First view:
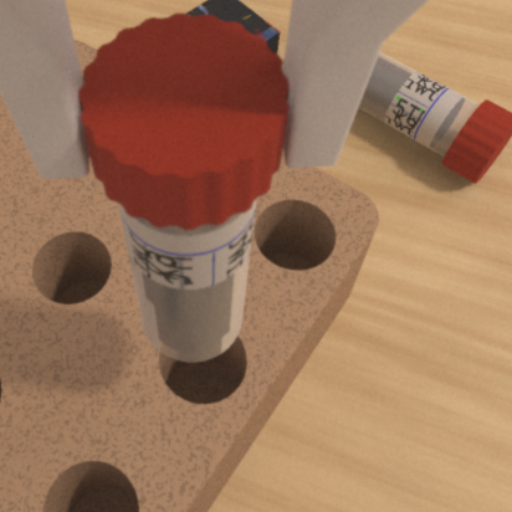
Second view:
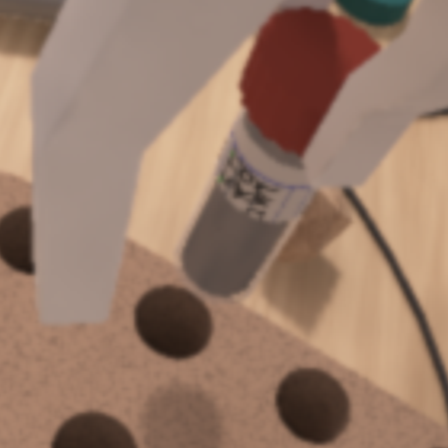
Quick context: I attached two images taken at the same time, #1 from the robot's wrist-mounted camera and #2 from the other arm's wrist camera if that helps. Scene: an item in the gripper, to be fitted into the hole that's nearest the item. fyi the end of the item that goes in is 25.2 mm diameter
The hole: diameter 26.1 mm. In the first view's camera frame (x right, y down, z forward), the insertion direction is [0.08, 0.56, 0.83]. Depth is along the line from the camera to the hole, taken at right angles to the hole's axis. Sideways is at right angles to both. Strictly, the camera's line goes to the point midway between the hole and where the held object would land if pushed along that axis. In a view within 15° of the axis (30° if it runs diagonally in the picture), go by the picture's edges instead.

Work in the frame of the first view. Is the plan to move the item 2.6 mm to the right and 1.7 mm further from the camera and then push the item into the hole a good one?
Yes. It's already straight, so go ahead.
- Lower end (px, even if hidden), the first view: (191, 313)
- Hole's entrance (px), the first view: (202, 359)
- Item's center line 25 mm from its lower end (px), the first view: (189, 270)
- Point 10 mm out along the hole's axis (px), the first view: (202, 347)
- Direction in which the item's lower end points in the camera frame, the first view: [0.08, 0.55, 0.83]
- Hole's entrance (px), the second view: (173, 321)
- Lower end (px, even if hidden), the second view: (216, 266)
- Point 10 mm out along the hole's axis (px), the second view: (182, 306)
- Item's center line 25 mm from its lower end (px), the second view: (243, 218)
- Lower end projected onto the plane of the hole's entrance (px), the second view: (180, 328)
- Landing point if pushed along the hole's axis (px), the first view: (194, 365)
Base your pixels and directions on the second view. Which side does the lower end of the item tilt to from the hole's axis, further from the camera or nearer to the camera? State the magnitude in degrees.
0°
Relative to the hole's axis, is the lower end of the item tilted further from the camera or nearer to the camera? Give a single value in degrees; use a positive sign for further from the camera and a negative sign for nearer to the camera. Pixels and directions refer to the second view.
0
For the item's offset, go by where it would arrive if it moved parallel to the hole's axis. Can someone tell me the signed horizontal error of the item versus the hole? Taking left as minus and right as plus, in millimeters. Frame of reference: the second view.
+2.9 mm
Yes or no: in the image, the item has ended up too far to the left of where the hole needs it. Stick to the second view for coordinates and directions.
No
